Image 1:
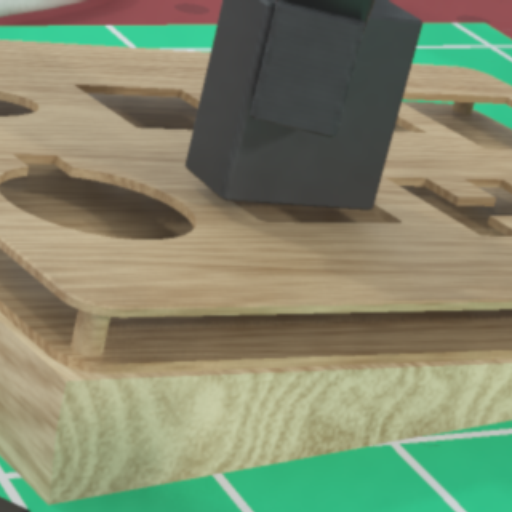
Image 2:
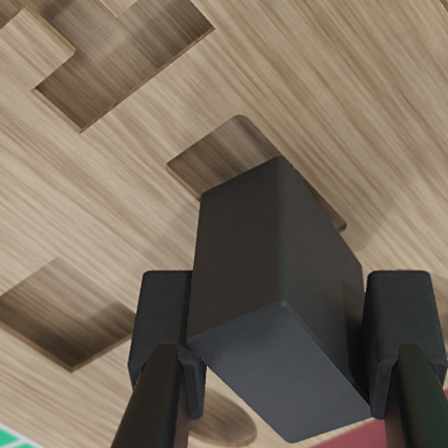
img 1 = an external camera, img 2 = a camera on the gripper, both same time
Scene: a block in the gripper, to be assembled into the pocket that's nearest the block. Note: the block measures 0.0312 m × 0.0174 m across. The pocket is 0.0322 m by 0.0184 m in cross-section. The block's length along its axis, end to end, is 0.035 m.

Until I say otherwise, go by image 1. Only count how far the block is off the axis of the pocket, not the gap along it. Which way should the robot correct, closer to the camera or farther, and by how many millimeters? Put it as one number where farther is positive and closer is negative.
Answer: +4.7 mm

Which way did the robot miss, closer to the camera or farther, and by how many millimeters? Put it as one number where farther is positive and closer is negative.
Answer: -4.7 mm

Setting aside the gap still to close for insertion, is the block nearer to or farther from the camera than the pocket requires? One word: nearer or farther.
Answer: nearer

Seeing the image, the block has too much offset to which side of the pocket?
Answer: The left

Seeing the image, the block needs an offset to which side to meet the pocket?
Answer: The right
